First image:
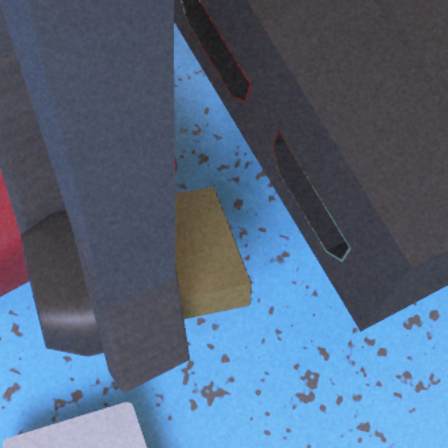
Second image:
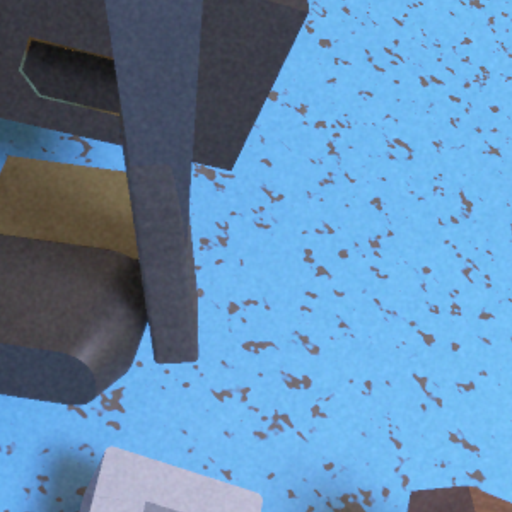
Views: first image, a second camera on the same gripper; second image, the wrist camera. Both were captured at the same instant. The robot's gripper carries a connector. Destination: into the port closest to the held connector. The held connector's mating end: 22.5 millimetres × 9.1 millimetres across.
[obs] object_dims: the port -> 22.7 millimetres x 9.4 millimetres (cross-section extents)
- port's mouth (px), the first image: (308, 200)
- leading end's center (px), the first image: (232, 252)
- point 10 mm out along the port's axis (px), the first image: (257, 225)
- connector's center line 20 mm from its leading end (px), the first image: (114, 274)
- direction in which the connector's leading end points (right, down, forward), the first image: [0.95, -0.20, 0.26]
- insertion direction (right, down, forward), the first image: [0.84, -0.44, 0.32]
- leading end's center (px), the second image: (93, 190)
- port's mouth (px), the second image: (105, 84)
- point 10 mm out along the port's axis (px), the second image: (103, 136)
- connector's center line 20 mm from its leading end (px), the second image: (47, 294)
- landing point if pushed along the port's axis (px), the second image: (96, 118)
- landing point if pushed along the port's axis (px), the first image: (302, 218)

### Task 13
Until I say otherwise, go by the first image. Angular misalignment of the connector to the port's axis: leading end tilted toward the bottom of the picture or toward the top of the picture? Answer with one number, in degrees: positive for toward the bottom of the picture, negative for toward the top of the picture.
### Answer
14

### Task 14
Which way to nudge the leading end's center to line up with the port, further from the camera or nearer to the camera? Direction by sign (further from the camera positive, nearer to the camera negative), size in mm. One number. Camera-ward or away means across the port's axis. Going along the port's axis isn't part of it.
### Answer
-6.2

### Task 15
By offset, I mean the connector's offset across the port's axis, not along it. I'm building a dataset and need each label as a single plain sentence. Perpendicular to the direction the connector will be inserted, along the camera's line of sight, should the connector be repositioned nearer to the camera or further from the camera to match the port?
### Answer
It should be repositioned nearer to the camera.

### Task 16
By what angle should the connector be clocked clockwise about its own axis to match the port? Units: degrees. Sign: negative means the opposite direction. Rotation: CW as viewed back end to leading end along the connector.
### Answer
22

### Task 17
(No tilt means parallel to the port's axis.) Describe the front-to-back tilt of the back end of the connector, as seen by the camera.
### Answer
Leaning away from the camera

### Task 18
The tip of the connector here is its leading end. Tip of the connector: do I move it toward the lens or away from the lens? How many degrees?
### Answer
Away from the lens, 5°

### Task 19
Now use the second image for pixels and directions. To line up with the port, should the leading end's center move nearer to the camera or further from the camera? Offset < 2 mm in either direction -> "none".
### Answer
nearer

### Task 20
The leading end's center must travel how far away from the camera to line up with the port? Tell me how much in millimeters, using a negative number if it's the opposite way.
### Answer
-6.5

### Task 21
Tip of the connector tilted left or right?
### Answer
Right

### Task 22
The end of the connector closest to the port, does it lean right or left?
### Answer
It leans right.
